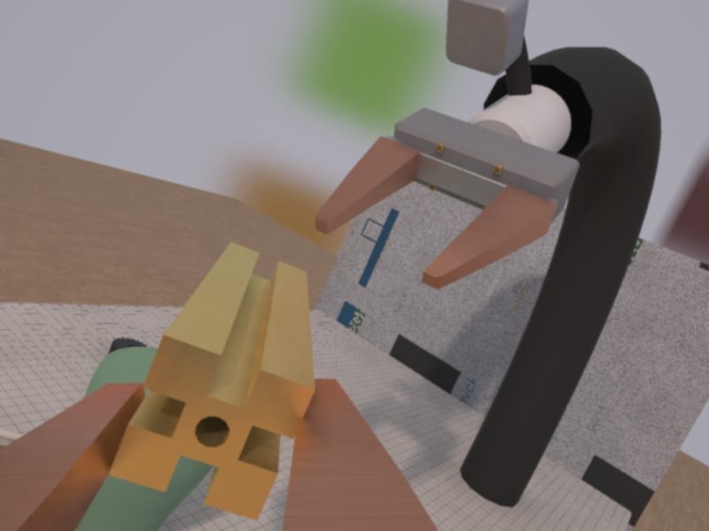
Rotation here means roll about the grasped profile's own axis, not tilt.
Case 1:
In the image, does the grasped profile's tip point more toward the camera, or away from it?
Away

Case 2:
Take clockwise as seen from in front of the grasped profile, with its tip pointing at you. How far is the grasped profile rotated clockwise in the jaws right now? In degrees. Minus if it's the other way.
-24
